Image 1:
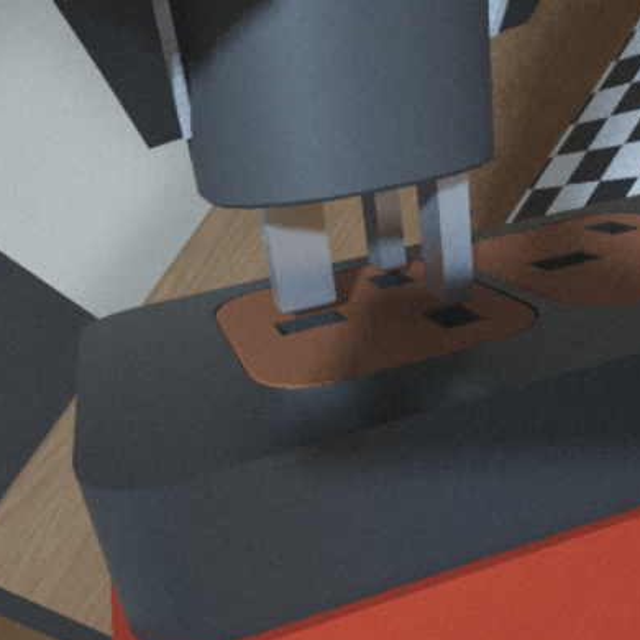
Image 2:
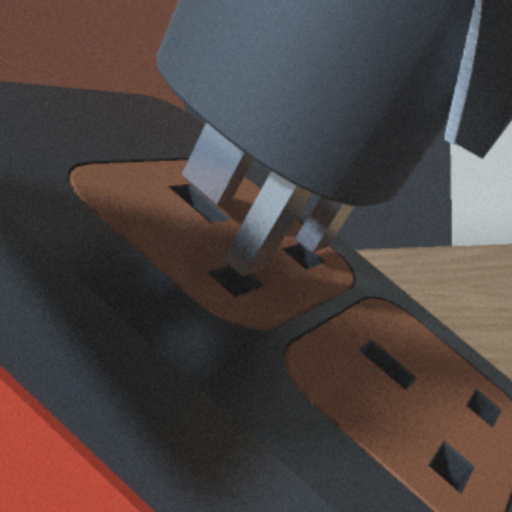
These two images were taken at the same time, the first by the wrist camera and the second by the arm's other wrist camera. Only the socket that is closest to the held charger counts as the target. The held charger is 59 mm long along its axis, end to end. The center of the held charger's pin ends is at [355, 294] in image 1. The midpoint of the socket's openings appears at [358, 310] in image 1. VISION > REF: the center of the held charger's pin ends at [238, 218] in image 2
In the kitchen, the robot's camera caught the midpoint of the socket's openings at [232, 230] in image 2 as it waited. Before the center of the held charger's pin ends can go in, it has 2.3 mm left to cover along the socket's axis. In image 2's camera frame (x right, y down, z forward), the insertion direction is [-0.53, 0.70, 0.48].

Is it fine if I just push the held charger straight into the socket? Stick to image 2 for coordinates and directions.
Yes. It's lined up and straight, so guide it straight in.
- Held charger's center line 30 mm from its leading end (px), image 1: [325, 68]
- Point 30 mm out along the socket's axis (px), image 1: [330, 88]
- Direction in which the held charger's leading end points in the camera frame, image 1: [0.15, 0.90, 0.41]
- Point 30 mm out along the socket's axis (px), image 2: [321, 65]
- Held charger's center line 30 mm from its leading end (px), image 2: [330, 50]
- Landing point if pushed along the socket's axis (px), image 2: [231, 230]
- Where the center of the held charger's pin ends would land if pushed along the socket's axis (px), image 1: [357, 310]

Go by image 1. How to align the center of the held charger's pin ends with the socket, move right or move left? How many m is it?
Right, 0.0002 m
